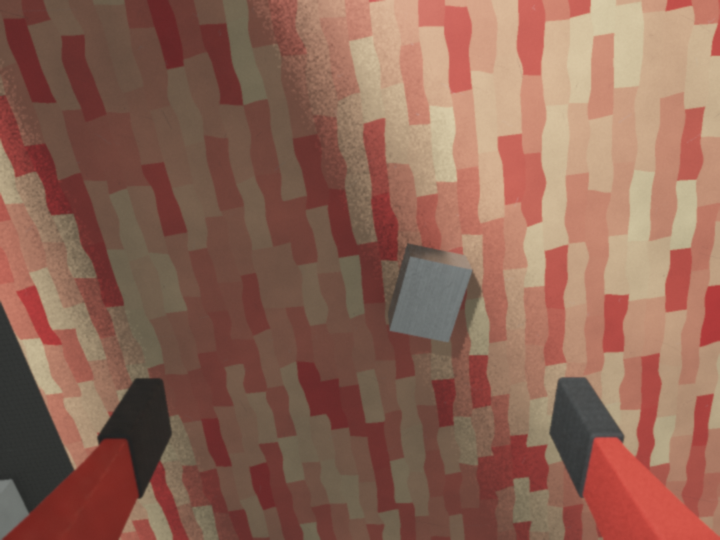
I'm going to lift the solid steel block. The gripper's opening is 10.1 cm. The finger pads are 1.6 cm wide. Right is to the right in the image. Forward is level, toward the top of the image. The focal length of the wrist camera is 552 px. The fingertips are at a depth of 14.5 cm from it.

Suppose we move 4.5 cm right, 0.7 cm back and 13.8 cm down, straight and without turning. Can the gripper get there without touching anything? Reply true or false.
true
